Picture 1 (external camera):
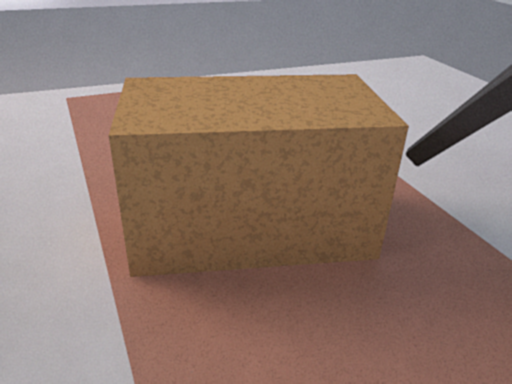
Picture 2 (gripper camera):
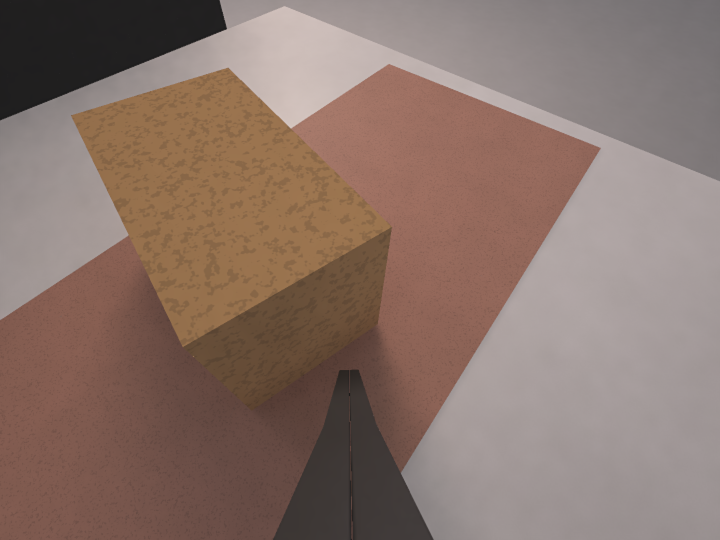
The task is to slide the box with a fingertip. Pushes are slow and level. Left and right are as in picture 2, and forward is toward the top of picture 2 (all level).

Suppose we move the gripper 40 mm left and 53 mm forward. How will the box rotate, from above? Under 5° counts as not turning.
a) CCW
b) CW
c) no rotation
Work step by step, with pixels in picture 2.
The push goes from [349, 383] to [275, 281].
In picture 2, it goes mostly up.
The center of mass is at [239, 229].
The push's line passes through the center of mass.
Pushing up, through the center of mass, slides it with almost no turn.
Answer: c
